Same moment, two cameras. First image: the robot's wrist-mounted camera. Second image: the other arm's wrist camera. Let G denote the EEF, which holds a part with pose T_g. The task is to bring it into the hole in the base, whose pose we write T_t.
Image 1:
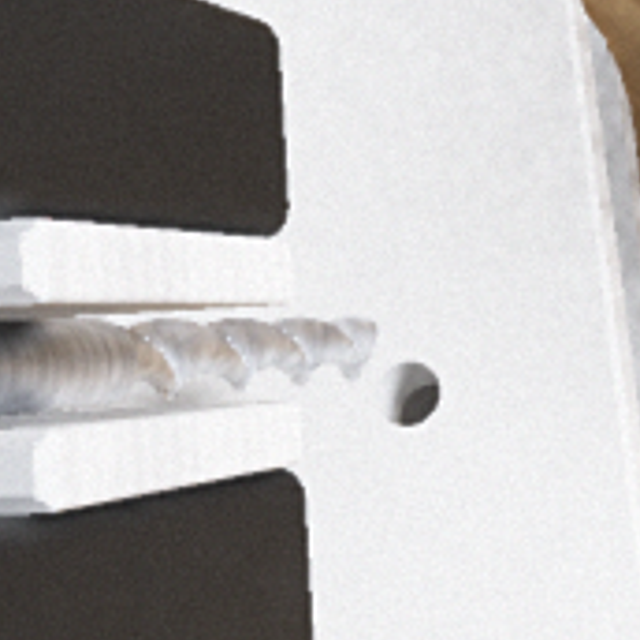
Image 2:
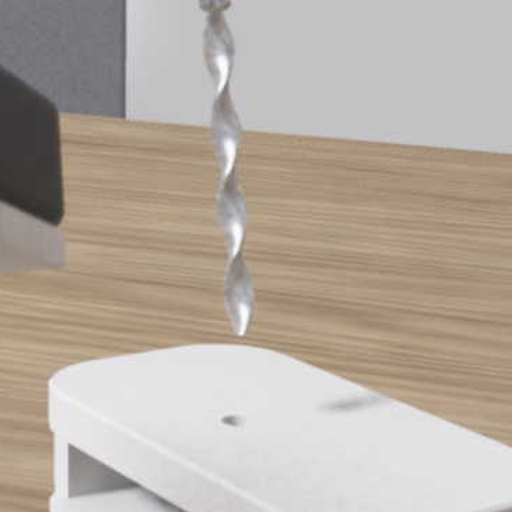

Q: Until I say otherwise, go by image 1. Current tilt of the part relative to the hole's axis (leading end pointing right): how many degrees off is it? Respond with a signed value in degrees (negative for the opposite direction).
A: 1

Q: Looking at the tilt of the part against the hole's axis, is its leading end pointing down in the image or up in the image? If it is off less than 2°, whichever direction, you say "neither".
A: up

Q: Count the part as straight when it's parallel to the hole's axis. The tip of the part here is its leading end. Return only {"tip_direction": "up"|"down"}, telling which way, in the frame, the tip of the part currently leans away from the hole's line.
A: {"tip_direction": "up"}

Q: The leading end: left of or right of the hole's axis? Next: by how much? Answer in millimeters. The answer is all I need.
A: 0.0 mm
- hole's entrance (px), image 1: (408, 393)
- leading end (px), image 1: (358, 348)
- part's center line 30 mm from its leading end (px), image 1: (125, 361)
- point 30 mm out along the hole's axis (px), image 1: (220, 219)
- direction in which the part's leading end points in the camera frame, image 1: [0.18, -0.03, 0.98]
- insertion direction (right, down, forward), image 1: [0.17, 0.25, 0.95]
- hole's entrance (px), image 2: (238, 420)
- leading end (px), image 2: (242, 334)
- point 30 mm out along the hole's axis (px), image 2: (250, 129)
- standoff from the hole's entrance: 9.4 mm
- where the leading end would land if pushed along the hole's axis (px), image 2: (238, 420)
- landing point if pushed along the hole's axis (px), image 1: (407, 393)

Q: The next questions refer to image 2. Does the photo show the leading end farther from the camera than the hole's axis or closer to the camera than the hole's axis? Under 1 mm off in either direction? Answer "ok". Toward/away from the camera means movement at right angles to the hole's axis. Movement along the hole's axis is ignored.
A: ok

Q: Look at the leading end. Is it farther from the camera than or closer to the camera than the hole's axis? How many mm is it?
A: 0.0 mm
